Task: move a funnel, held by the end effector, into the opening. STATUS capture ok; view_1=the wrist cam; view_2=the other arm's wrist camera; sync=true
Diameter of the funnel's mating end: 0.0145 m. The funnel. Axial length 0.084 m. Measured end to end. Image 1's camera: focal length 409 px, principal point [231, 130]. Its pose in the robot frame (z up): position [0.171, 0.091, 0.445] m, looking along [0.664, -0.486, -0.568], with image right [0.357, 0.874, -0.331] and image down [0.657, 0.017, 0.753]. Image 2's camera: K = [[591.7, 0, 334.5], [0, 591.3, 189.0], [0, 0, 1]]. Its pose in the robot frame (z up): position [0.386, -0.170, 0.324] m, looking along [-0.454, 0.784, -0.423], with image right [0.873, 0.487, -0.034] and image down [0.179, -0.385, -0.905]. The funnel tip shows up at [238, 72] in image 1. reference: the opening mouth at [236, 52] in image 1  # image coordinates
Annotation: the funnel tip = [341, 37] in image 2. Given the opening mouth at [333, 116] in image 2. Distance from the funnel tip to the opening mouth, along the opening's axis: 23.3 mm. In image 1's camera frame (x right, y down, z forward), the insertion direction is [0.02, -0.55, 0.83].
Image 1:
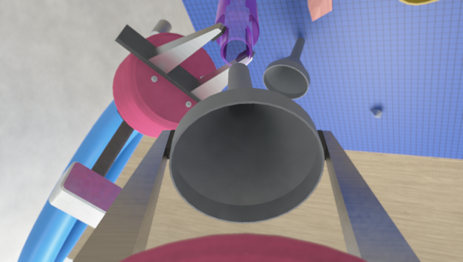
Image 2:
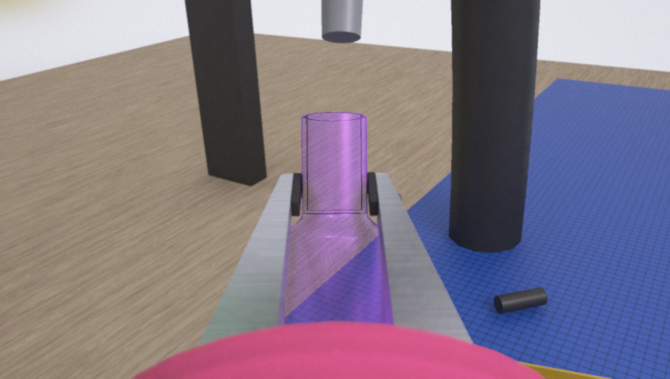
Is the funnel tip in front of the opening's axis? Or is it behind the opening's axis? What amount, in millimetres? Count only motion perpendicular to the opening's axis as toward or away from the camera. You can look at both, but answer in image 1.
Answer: 1.8 mm behind

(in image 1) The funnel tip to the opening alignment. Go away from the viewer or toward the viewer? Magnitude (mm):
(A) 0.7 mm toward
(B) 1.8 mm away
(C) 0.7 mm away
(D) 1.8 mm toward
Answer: D

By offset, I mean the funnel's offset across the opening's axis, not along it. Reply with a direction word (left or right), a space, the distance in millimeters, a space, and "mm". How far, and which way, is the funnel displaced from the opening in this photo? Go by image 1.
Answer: right 1.6 mm

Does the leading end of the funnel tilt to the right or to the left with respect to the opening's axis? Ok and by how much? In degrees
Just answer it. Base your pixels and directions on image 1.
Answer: 2° left

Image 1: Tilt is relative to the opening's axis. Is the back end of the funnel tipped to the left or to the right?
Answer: right
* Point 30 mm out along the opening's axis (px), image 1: [235, 74]
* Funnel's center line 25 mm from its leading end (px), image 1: [240, 94]
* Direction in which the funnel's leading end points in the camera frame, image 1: [-0.02, -0.55, 0.83]
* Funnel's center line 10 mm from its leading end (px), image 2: [342, 3]
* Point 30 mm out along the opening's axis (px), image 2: [333, 15]
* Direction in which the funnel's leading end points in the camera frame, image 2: [-0.02, 1.00, -0.05]
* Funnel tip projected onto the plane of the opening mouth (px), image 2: [341, 116]
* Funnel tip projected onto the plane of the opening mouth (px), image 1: [239, 55]
